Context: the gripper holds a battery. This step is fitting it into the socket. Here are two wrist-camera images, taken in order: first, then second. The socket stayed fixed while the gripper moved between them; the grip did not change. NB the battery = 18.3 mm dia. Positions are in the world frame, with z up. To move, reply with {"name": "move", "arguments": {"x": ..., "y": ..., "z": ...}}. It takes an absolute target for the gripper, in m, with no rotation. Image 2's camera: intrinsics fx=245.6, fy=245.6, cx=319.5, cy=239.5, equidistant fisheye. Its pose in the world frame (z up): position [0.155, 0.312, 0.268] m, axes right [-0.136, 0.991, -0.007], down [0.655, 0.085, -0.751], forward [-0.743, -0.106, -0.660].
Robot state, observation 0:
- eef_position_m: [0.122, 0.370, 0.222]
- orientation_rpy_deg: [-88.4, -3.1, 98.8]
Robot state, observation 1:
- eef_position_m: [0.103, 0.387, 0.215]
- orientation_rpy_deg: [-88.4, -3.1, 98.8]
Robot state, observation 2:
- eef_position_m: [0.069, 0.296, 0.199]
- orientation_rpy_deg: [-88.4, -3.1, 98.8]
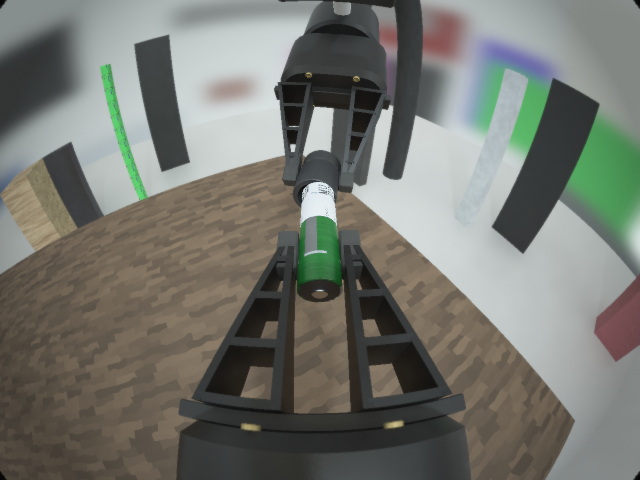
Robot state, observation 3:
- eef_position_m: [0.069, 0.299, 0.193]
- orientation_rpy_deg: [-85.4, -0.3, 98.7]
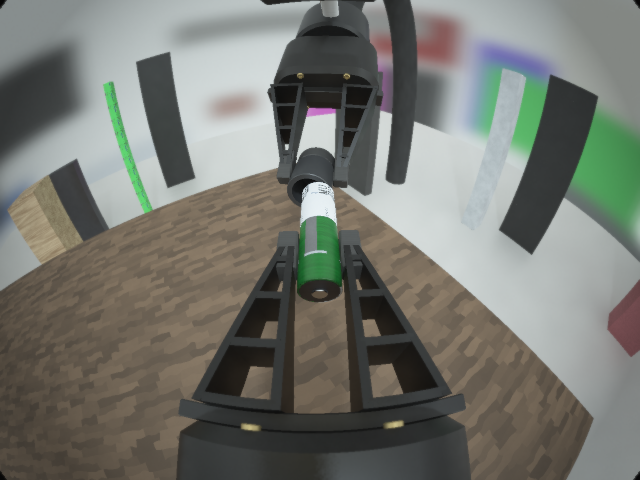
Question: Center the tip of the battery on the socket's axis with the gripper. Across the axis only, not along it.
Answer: {"name": "move", "arguments": {"x": 0.069, "y": 0.293, "z": 0.193}}

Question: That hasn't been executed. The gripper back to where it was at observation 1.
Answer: {"name": "move", "arguments": {"x": 0.103, "y": 0.387, "z": 0.215}}
